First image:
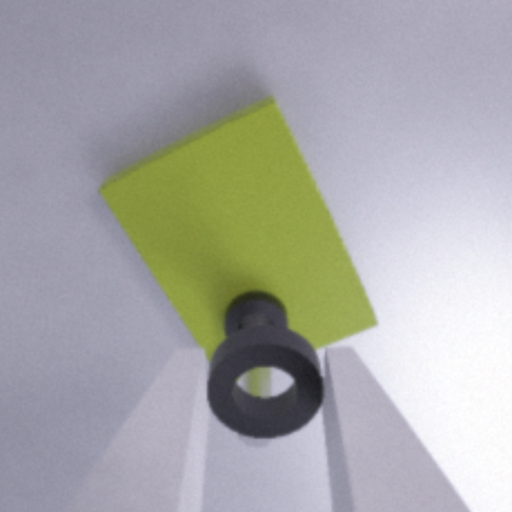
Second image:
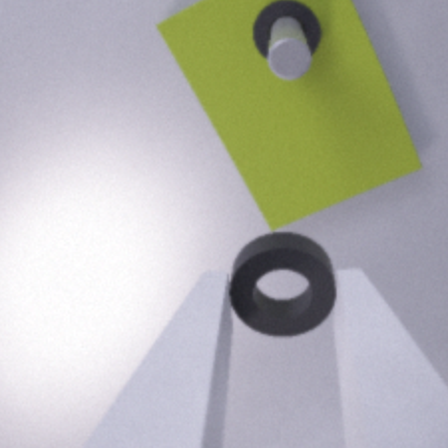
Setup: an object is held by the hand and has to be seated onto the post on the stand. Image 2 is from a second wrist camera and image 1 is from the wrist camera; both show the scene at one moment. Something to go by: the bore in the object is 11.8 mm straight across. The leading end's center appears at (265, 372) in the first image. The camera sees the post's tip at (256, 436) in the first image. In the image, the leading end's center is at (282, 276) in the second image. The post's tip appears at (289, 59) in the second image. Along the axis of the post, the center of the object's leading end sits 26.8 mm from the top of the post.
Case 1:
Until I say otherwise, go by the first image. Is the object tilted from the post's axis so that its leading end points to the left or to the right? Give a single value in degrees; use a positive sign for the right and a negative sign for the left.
0
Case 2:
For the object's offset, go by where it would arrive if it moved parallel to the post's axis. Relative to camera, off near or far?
Near
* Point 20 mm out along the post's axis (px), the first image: (256, 491)
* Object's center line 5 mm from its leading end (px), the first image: (265, 387)
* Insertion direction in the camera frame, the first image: [0.01, -0.62, 0.78]
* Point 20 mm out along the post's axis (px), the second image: (291, 75)
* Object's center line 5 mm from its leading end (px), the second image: (282, 289)
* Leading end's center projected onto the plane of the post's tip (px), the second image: (282, 220)
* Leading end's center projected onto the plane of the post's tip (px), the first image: (263, 302)
